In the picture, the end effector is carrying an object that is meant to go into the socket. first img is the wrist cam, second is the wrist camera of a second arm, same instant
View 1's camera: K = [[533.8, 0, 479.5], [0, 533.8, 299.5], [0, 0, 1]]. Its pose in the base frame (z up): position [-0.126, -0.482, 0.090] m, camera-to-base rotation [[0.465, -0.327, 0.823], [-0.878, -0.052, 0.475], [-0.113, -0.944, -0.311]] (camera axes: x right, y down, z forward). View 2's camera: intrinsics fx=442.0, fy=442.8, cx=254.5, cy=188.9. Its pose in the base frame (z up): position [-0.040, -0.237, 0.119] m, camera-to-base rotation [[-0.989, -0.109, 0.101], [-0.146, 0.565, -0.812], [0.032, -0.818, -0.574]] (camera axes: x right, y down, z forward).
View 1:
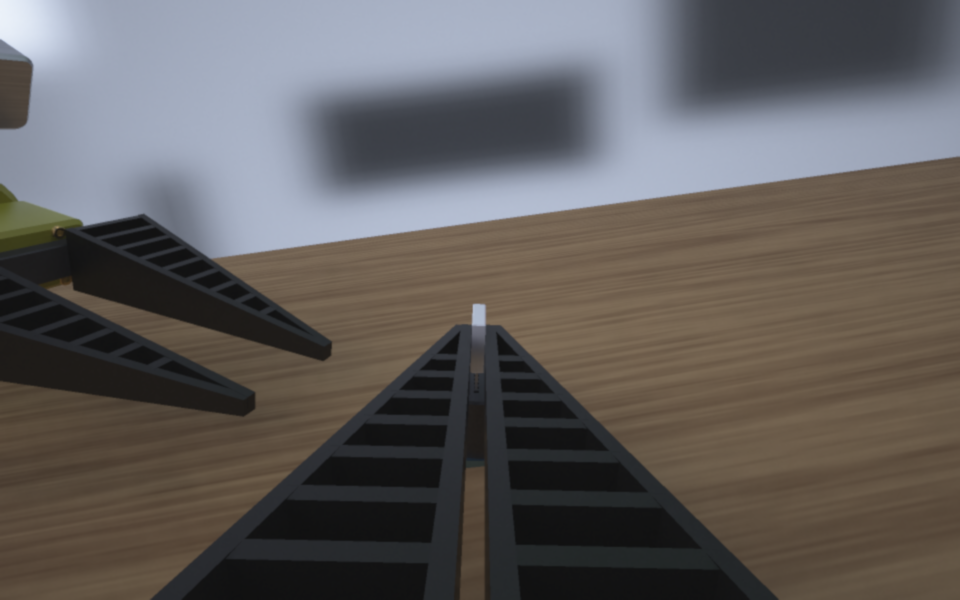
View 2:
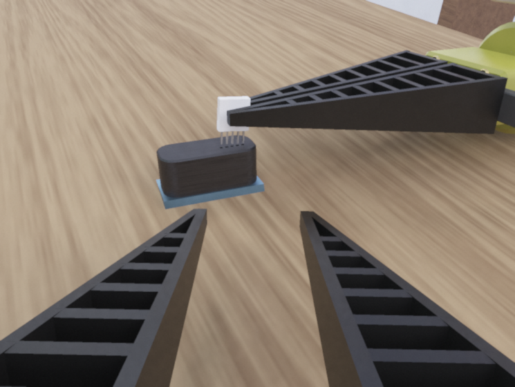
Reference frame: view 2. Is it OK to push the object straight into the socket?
Not yet. Swing the object's back end 5° to the left and 2° toward the viewer, pivoting on its tip. Then push it straight in.
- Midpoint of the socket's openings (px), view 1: (476, 383)
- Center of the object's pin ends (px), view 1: (476, 379)
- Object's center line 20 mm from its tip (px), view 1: (479, 316)
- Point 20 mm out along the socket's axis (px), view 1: (478, 318)
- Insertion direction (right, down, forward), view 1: [-0.03, 0.95, 0.31]
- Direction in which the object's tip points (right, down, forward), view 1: [-0.04, 0.92, 0.39]
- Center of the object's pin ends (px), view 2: (232, 143)
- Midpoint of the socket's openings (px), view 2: (232, 146)
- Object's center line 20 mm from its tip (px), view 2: (234, 99)
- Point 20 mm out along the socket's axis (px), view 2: (230, 102)
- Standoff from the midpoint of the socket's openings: 1 mm
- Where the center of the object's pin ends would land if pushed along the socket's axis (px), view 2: (232, 146)
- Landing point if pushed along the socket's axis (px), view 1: (476, 383)
